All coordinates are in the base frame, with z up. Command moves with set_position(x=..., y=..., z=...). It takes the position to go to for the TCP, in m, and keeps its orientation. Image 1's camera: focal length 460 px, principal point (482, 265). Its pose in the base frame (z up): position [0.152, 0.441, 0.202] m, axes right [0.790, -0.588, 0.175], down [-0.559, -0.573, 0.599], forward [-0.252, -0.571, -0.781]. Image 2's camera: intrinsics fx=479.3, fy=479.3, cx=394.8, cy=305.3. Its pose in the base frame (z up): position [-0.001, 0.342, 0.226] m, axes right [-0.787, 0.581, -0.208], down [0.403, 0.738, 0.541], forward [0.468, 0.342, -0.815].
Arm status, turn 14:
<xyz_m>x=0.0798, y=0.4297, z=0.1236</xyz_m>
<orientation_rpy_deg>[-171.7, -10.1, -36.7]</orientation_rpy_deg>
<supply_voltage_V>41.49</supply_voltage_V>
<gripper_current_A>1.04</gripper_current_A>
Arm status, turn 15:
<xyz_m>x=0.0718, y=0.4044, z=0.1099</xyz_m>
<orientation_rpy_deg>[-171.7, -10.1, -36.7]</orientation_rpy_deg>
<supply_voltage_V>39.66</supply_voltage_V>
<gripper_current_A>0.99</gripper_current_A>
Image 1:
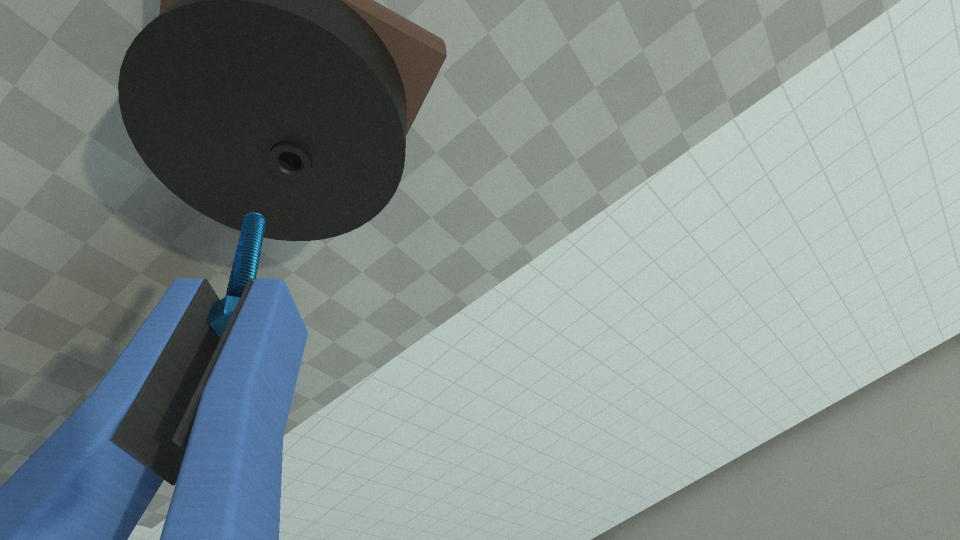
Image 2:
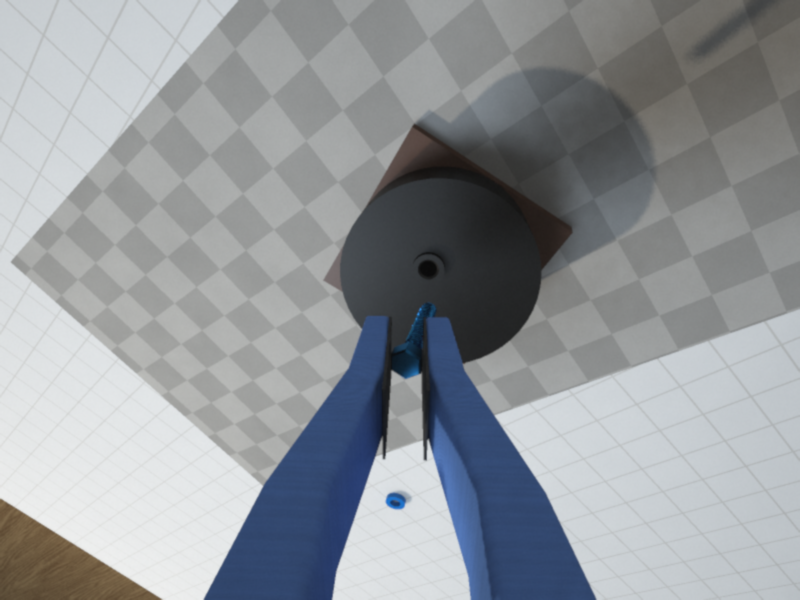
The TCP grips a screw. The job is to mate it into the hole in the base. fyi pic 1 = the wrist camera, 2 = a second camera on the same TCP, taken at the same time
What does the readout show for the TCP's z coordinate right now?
0.1099 m
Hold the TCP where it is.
set_position(x=0.0718, y=0.4044, z=0.1099)
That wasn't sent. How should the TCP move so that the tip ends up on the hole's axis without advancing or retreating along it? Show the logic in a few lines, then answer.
Now at x=0.0718, y=0.4044, z=0.1099
Move by x=0.0004, y=-0.0037, z=-0.0002
x: 0.0718 + 0.0004 = 0.0722
y: 0.4044 - 0.0037 = 0.4007
z: 0.1099 - 0.0002 = 0.1097
Answer: set_position(x=0.0722, y=0.4007, z=0.1097)
